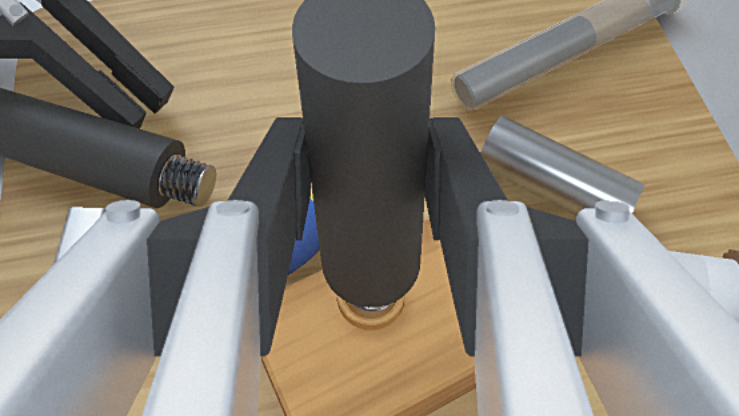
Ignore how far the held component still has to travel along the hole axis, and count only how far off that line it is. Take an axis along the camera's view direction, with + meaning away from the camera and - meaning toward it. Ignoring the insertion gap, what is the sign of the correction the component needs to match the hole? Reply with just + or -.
+

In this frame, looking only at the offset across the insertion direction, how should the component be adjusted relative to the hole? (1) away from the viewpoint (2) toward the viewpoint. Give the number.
1

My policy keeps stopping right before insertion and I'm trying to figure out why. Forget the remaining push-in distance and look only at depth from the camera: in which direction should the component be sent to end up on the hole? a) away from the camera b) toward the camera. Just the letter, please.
a
